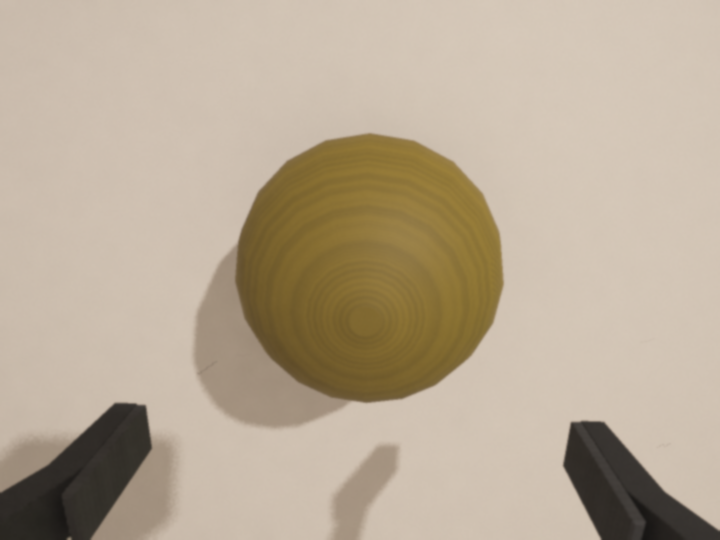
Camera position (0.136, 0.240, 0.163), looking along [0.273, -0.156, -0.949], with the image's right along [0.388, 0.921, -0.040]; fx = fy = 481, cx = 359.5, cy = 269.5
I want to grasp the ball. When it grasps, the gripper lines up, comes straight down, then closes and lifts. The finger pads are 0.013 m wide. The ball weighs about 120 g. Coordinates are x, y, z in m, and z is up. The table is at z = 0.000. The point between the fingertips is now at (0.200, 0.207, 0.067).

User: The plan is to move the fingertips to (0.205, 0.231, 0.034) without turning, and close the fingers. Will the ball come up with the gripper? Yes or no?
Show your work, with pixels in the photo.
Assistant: Open fingertips: (274, 344) and (605, 356)
Their height above the table: 0.034 m
Way in: a finger hits the ball at (263, 345).
Answer: No

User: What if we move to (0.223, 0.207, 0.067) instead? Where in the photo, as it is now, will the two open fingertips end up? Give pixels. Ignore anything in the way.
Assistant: (195, 497) and (590, 514)

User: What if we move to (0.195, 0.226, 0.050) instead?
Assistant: (228, 347) and (606, 360)

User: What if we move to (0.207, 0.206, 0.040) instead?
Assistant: (199, 387) and (533, 399)
